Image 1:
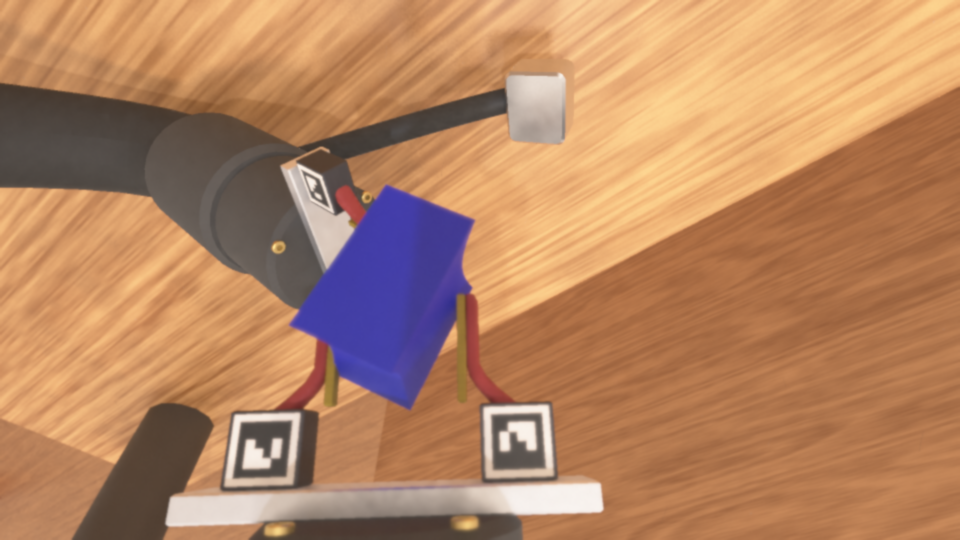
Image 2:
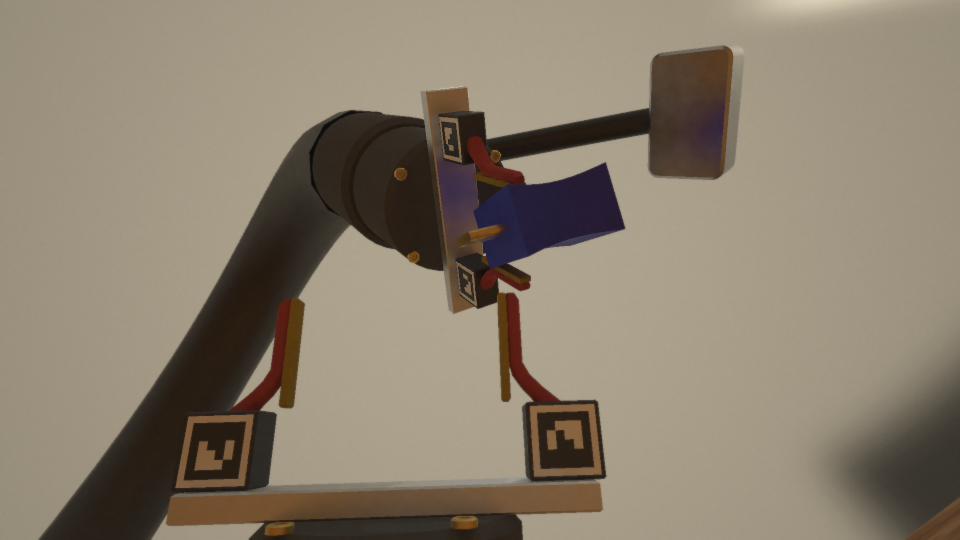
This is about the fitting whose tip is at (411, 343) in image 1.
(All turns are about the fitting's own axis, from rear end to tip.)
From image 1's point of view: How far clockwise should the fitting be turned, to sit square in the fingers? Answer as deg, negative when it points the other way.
-25.8
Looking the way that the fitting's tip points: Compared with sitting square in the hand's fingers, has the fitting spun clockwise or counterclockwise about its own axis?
Clockwise
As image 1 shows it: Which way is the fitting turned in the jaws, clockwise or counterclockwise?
Clockwise
